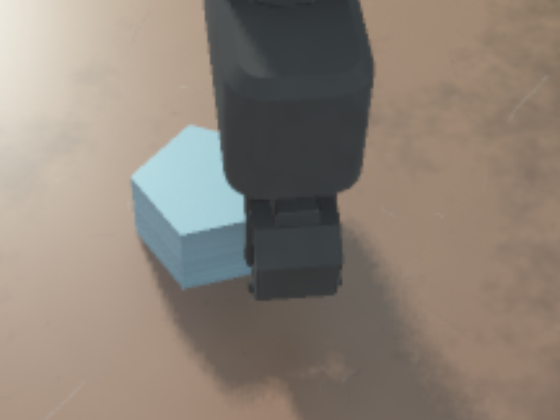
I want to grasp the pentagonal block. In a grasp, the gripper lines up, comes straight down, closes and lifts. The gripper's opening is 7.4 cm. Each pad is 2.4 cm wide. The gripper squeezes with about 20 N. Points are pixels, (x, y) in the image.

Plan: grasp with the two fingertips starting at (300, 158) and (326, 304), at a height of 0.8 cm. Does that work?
No
